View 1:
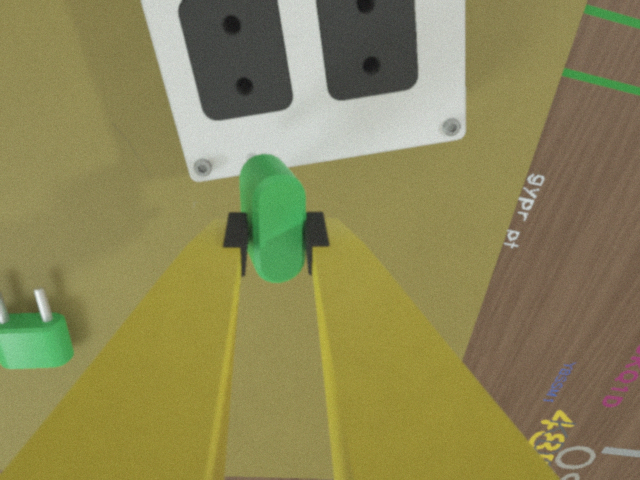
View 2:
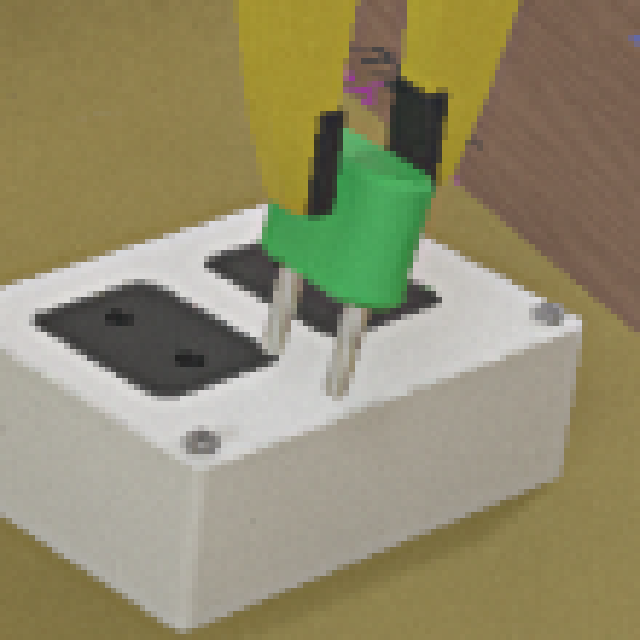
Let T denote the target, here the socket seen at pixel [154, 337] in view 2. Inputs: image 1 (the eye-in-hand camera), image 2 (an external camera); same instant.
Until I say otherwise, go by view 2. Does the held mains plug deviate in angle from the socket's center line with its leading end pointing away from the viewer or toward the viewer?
toward
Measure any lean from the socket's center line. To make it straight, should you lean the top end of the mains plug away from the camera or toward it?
toward
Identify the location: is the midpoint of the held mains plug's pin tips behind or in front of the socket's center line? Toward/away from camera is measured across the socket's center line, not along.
in front
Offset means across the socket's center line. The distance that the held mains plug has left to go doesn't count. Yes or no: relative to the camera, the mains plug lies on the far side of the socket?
No
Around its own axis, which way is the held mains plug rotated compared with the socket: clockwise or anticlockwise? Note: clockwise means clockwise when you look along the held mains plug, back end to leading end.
clockwise
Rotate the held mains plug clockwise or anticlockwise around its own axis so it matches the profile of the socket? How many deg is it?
10 degrees anticlockwise
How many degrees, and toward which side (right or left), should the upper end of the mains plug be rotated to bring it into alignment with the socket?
9° to the left
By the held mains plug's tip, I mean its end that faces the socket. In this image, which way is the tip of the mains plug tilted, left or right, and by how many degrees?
Left, 9 degrees
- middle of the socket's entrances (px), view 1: [238, 56]
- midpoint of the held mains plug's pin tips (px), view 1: [253, 185]
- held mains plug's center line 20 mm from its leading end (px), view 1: [265, 206]
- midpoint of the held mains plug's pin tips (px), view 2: [301, 373]
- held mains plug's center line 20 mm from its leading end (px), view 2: [331, 265]
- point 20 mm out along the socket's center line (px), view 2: [164, 238]
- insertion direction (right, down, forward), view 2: [-0.11, 0.93, 0.34]
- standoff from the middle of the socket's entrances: 11.6 mm
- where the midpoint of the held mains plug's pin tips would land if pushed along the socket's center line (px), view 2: [294, 432]
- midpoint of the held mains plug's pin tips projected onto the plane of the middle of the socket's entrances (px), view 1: [254, 173]
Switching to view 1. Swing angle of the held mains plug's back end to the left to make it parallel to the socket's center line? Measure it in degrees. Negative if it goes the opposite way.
12
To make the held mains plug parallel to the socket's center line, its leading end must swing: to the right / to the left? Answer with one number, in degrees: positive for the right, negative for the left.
12
